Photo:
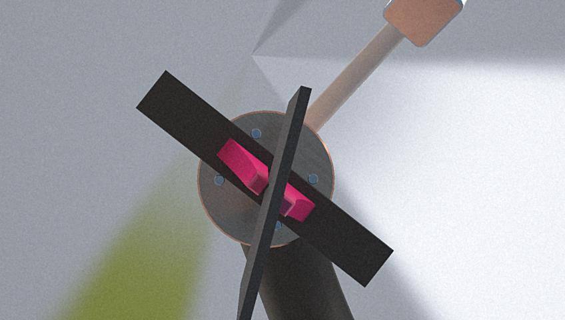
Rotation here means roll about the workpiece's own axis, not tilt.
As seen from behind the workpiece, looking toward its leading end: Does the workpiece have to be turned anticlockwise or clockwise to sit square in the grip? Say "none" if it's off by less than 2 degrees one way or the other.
anticlockwise

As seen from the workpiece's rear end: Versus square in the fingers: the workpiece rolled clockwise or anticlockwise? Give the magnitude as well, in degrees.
clockwise, 23.5 degrees

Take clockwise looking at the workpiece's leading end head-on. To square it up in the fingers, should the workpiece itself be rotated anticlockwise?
no
